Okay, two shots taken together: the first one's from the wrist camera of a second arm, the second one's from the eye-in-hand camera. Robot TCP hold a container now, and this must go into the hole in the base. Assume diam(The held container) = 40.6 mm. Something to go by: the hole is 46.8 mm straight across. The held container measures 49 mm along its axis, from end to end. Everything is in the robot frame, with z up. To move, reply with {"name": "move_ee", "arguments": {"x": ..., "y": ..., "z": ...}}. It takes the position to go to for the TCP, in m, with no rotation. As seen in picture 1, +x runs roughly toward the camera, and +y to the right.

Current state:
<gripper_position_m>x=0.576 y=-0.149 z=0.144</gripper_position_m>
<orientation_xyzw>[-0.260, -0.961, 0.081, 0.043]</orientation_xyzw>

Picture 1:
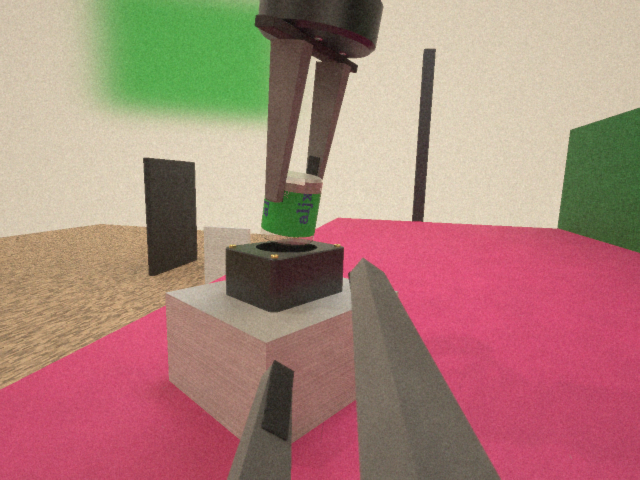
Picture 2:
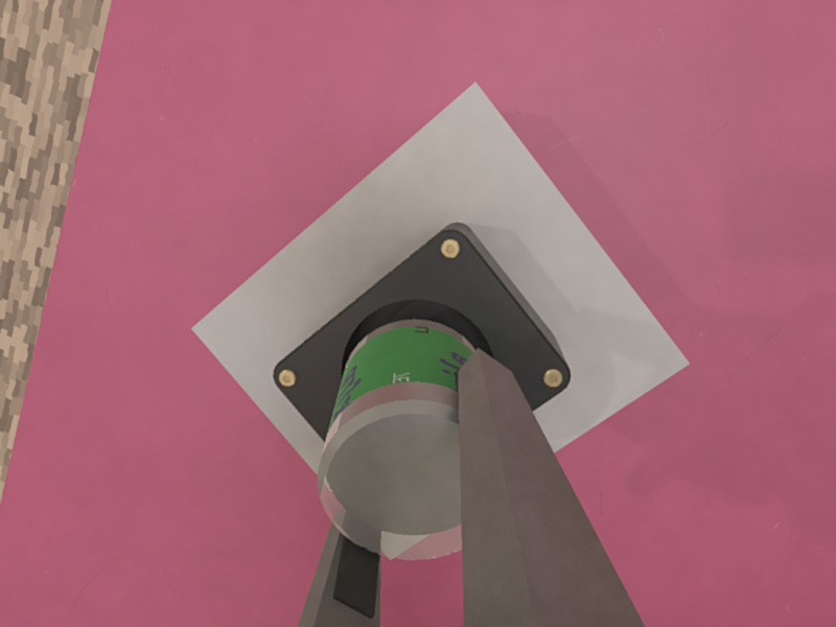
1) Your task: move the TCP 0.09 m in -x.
{"name": "move_ee", "arguments": {"x": 0.486, "y": -0.149, "z": 0.144}}
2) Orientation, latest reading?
[-0.260, -0.961, 0.081, 0.043]
